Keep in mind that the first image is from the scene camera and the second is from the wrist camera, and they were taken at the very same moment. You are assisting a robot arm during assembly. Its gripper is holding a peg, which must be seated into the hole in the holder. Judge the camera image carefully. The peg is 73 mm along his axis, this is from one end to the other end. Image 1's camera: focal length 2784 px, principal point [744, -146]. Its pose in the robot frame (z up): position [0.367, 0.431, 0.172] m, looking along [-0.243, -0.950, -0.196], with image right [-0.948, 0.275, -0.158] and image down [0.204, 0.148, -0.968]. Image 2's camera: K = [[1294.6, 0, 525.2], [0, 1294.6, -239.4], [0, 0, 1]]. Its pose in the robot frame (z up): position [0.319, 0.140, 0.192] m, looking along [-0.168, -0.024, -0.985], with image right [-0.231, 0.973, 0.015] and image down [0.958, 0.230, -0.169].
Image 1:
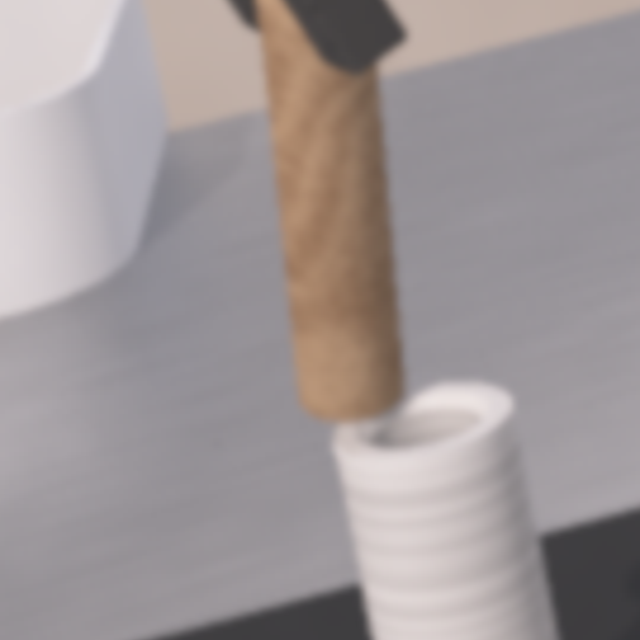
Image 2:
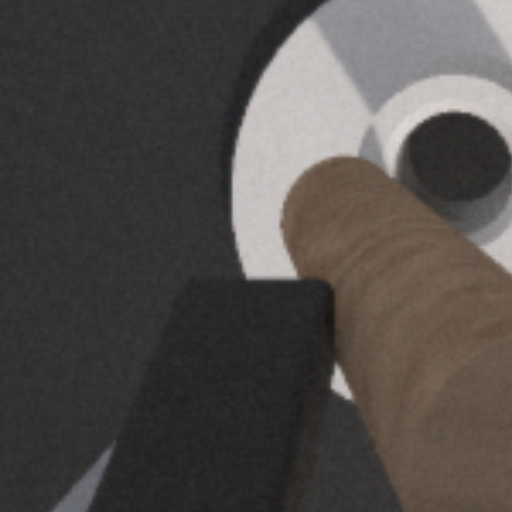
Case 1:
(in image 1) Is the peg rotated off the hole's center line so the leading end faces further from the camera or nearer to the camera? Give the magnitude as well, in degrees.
Further, 13.2 deg
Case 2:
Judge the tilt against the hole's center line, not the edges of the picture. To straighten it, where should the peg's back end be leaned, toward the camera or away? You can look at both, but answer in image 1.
It should be leaned away from the camera.
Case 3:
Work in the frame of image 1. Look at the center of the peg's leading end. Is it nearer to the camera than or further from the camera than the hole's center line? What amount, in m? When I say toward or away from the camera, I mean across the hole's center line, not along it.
Further, 0.0092 m
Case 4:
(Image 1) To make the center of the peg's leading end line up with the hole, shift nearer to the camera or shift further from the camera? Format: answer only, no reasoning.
Nearer
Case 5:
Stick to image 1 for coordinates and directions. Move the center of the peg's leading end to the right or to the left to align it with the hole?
Right
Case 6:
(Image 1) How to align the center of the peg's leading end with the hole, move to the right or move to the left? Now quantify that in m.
Right, 0.0070 m
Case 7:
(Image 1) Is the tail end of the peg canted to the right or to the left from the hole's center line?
Right
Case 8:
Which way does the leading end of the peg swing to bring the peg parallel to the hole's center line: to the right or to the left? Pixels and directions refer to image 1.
Right
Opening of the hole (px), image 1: [423, 420]
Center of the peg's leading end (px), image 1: [352, 391]
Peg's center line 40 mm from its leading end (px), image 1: [322, 80]
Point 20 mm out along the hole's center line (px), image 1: [389, 251]
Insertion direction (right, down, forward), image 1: [0.16, 0.97, 0.20]
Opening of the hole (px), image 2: [453, 175]
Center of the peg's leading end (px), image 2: [342, 218]
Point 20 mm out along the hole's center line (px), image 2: [444, 209]
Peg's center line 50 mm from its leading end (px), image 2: [441, 346]
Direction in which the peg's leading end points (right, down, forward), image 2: [-0.26, 0.18, 0.95]
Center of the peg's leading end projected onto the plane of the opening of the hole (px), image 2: [344, 215]
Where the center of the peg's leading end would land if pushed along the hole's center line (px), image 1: [354, 404]
